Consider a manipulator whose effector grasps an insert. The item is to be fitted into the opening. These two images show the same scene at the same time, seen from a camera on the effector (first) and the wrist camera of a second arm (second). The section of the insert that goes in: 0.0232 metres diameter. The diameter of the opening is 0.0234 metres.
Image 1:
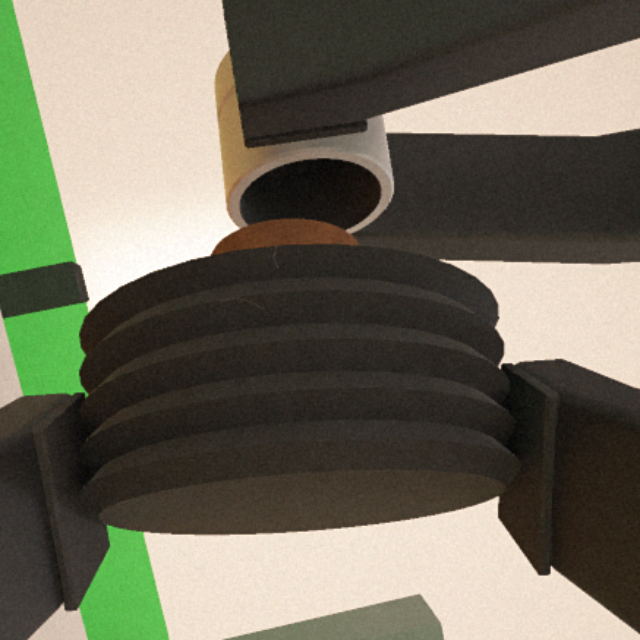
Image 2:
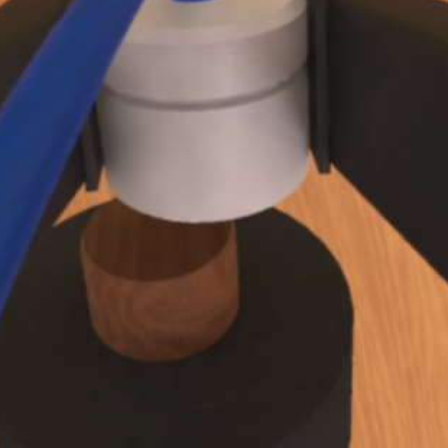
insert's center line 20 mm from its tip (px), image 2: [168, 330]
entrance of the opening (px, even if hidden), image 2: [207, 162]
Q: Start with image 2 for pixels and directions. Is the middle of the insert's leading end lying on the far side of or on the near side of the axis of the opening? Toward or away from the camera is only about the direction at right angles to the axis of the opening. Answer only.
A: far side
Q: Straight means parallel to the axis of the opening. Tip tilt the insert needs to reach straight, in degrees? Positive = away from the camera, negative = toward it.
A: +2.6°
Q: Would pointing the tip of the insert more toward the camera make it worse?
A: Yes
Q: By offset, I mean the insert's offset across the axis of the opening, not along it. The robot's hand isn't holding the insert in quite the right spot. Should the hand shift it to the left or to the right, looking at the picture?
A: It should shift it to the right.
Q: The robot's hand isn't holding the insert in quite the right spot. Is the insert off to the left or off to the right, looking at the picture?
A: It's off to the left.
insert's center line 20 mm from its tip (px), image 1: [295, 387]
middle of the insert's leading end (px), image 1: [285, 258]
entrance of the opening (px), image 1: [310, 203]
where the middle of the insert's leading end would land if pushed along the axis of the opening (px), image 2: [149, 147]
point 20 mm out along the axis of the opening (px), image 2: [216, 282]
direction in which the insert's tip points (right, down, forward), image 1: [-0.07, -0.97, 0.23]
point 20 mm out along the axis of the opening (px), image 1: [325, 316]
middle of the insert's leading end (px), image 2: [157, 228]
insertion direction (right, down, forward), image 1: [-0.12, -0.97, 0.23]
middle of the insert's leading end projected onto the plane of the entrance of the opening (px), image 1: [276, 176]
